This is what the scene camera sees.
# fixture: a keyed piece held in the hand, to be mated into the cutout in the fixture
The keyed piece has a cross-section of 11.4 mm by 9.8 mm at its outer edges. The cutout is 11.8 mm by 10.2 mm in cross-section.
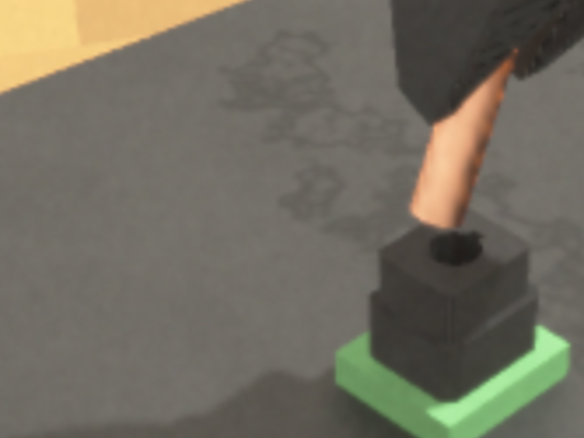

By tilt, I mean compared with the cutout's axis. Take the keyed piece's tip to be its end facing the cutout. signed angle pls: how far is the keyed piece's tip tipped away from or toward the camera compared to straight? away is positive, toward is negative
-15°
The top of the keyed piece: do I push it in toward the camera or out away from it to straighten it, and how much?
In toward the camera, 15 degrees
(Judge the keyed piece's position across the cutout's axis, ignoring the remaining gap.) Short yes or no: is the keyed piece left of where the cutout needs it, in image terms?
Yes
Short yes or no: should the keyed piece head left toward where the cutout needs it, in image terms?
No
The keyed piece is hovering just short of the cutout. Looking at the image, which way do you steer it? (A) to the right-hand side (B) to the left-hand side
A
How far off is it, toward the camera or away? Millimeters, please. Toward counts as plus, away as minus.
+3.3 mm
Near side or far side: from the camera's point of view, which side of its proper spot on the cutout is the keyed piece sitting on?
Near side
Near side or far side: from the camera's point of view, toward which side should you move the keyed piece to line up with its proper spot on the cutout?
Far side
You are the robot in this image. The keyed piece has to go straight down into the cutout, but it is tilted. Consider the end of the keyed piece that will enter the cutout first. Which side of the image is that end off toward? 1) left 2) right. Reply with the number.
1
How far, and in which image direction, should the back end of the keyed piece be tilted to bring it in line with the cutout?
15° to the left
